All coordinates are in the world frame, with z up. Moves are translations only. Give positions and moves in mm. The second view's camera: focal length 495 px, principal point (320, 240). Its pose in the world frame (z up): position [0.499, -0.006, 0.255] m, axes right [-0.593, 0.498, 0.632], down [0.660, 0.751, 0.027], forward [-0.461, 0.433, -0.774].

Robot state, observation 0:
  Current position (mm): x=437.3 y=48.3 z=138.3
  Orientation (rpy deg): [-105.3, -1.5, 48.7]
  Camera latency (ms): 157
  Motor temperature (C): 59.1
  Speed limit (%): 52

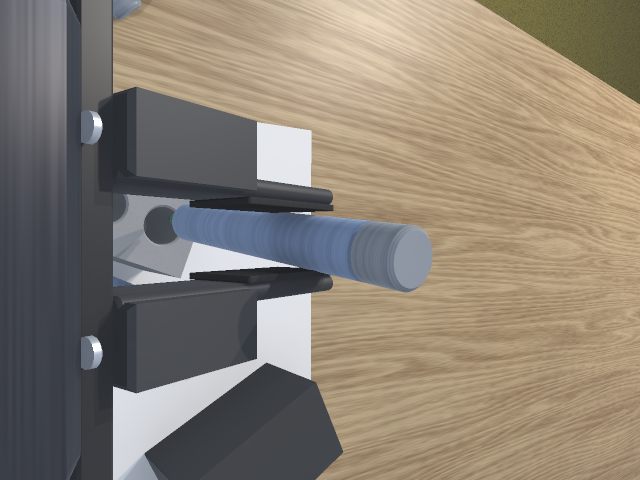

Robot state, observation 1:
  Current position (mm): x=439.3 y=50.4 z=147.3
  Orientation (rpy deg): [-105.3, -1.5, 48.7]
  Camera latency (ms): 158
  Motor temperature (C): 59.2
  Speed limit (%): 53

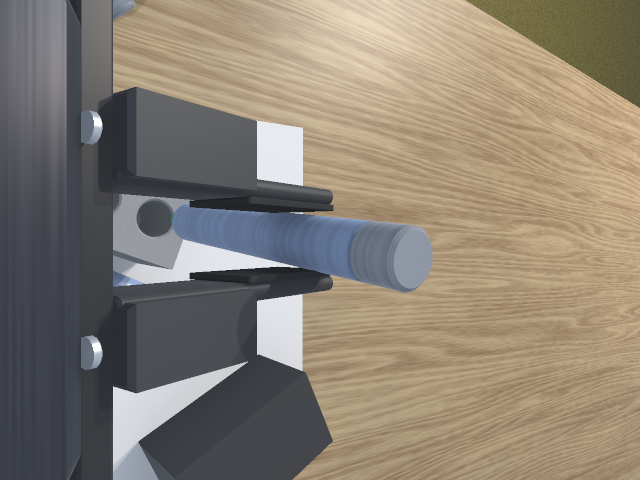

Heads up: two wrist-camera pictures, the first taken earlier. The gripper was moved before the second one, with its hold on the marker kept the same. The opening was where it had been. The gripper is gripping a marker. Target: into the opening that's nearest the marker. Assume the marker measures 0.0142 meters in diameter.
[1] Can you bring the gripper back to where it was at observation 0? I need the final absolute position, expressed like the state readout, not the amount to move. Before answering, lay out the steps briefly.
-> Now at x=439.3 y=50.4 z=147.3
Move by x=-2.0 y=-2.1 z=-9.0
x: 439.3 - 2.0 = 437.3
y: 50.4 - 2.1 = 48.3
z: 147.3 - 9.0 = 138.3
Answer: x=437.3 y=48.3 z=138.3
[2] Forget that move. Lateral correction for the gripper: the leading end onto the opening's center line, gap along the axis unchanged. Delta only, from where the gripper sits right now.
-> x=0.1 y=0.0 z=0.0
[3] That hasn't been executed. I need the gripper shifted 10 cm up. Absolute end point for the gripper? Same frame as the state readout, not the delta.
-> x=439.3 y=50.4 z=247.3
